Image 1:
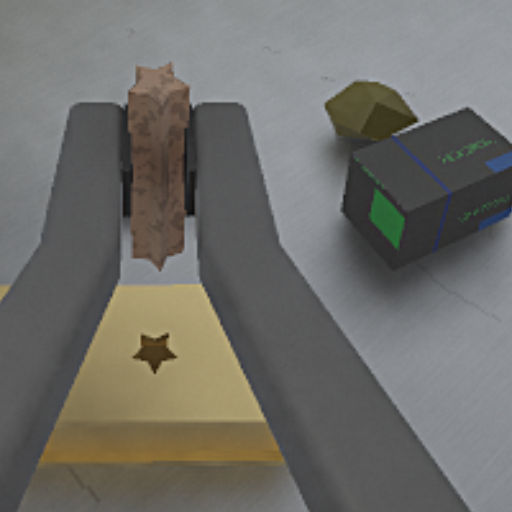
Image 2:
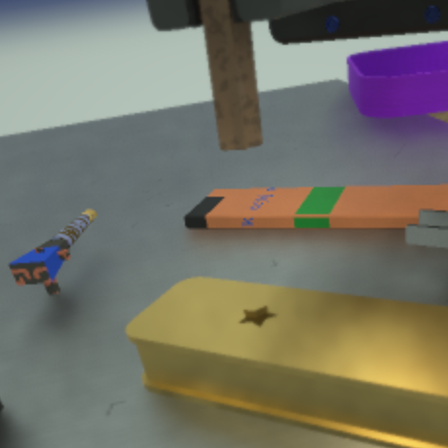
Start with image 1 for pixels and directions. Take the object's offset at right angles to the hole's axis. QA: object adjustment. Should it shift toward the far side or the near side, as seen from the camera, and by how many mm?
Far side, 5 mm
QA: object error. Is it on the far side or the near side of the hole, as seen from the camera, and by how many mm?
Near side, 5 mm
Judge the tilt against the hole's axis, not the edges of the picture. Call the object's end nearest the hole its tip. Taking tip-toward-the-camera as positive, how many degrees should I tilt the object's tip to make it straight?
5.0 degrees
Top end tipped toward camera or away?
toward
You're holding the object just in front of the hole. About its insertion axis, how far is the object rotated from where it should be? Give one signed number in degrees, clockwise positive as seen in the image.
-7.4°
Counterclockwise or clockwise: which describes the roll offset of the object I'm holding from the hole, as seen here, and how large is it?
Counterclockwise, 7.4°.
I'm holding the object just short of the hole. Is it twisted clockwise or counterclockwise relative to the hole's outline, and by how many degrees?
Counterclockwise, 7.4 degrees.
